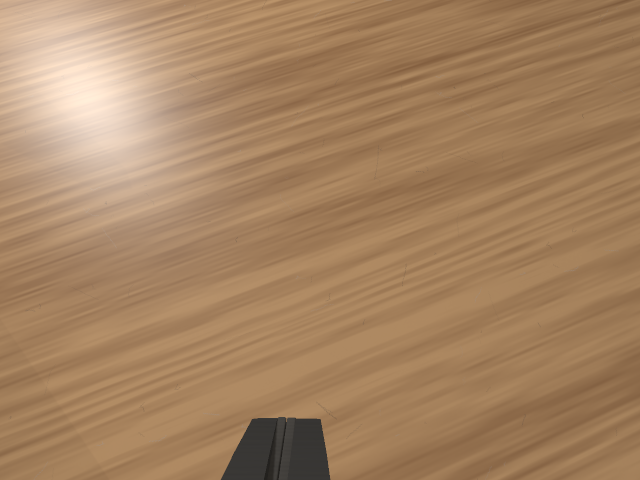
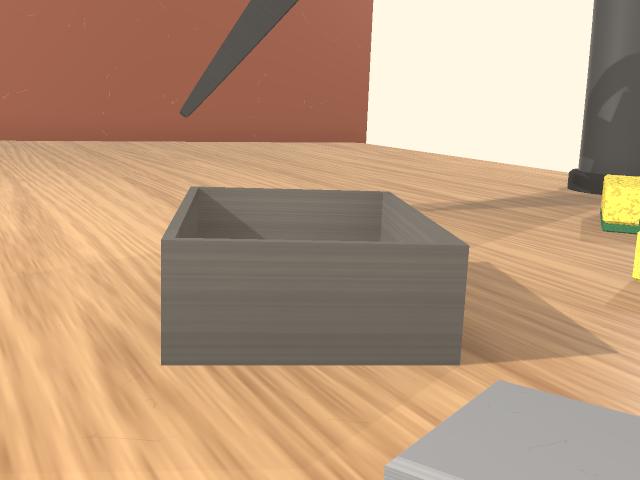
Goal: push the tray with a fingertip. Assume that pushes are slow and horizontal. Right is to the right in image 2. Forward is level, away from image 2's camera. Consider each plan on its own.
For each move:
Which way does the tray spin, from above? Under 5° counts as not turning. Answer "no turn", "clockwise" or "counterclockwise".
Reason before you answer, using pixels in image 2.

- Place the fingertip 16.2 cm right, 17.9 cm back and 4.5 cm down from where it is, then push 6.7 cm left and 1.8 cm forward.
Center of mass: [299, 273]
Path: [492, 251] to [331, 237]
Looking along the push, its line passes 2.4 cm right of the center of mass.
Pushing on the right turns it counterclockwise.
Answer: counterclockwise

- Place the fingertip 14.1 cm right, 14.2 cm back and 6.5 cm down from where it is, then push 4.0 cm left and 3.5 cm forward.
Center of mass: [299, 273]
Path: [426, 274] to [339, 255]
Looking along the push, its line passes 6.9 cm right of the center of mass.
Pushing on the right turns it counterclockwise.
Answer: counterclockwise

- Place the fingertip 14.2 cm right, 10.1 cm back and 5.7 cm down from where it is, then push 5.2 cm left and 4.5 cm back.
Center of mass: [299, 273]
Path: [419, 241] to [321, 256]
Looking along the push, its line passes 2.1 cm right of the center of mass.
Pushing on the right turns it counterclockwise.
Answer: counterclockwise
